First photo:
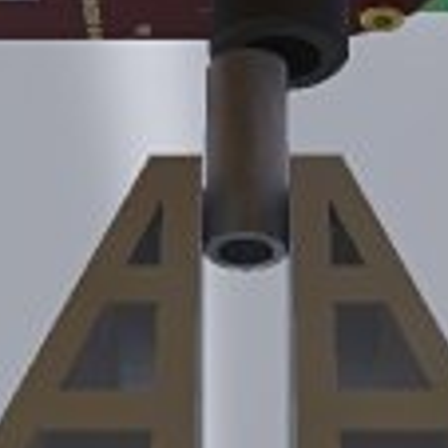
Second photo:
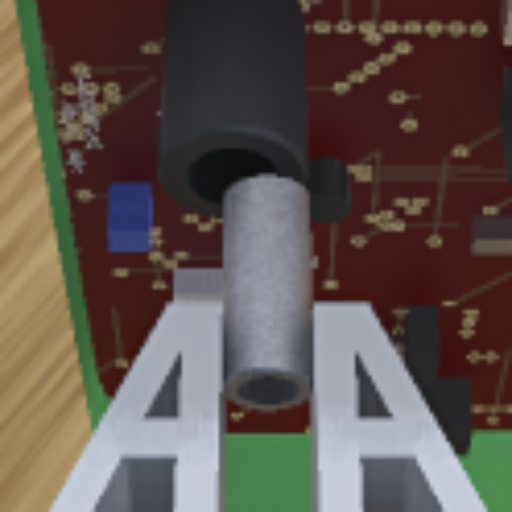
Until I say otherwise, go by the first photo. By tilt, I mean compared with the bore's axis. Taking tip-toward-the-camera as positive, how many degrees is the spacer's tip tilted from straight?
-4 degrees
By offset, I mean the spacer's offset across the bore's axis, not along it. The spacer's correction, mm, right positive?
2.4 mm
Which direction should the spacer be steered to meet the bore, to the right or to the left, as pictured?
It should be steered to the right.
